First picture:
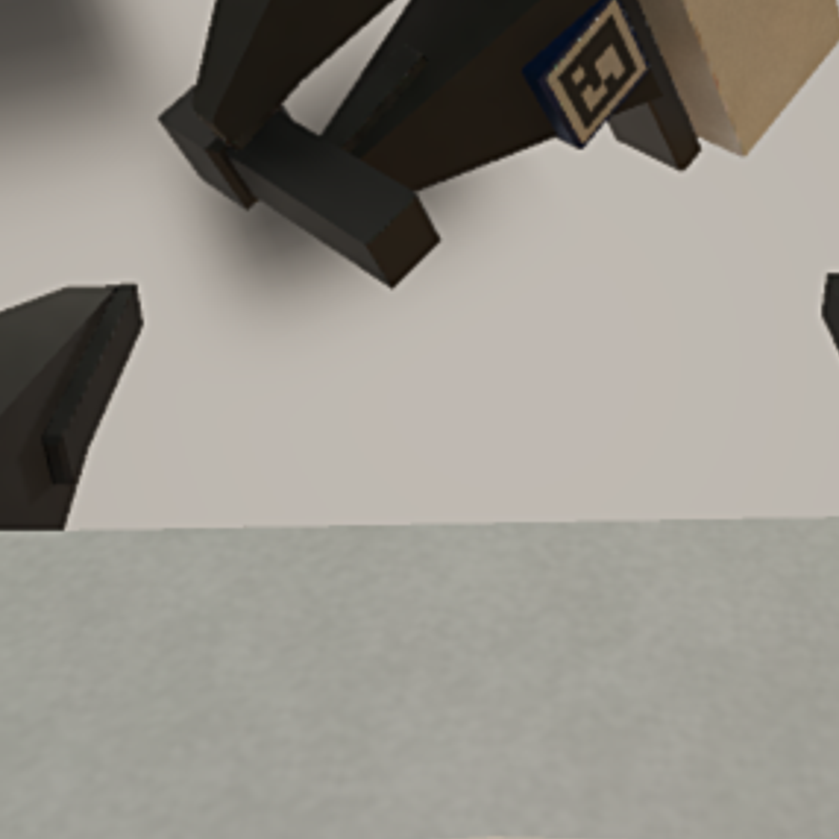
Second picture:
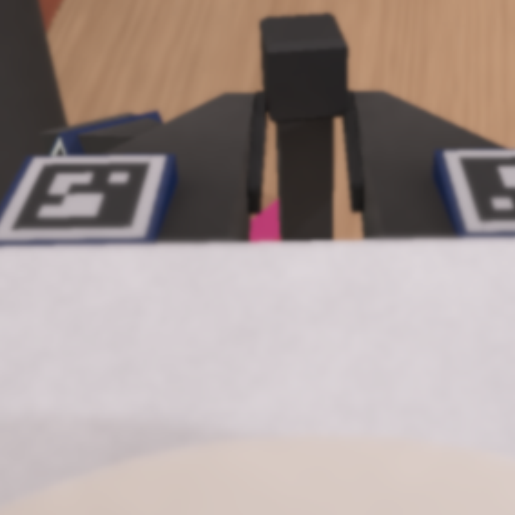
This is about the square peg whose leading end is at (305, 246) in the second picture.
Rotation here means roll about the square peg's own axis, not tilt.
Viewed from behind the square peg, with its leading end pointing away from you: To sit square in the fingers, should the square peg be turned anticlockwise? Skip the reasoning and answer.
No
